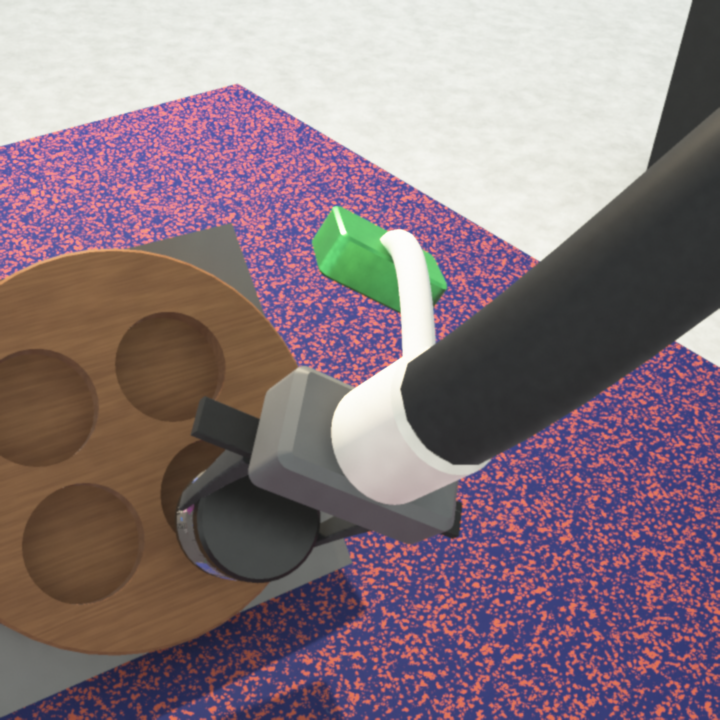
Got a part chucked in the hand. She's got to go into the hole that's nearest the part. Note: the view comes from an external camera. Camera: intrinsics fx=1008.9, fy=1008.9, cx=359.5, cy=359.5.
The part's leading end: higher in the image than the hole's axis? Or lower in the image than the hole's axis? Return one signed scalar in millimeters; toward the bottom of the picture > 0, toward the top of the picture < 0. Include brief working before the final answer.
Leading end at (230, 520), hole at (216, 493)
Gap along the axis ≈ 13.5 mm
Pushed straight in, it lands at (223, 521)
Its miss has a component of 28.4 px toward the bottom of the picture
Scale that way ≈ 1.84 px/mm
Offset = 28.4 / 1.84 = 15.4 mm
Answer: 15.4
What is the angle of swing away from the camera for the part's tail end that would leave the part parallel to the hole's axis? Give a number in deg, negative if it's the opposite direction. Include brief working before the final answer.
Leading end at (230, 520)
50 mm back along its center line: (253, 518)
If it were straight, that would be at (261, 515)
The difference has a component of 7.5 px nearer to the camera
At about 1.95 px/mm, that's 7.5 / 1.95 = 3.8 mm
Its tail end leans asin(3.8 / 50) = 4° that way, so its leading end points further from the camera
Answer: 4
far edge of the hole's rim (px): (268, 483)
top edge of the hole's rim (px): (206, 438)
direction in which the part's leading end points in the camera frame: [-0.35, 0.16, 0.92]
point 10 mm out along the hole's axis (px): (221, 492)
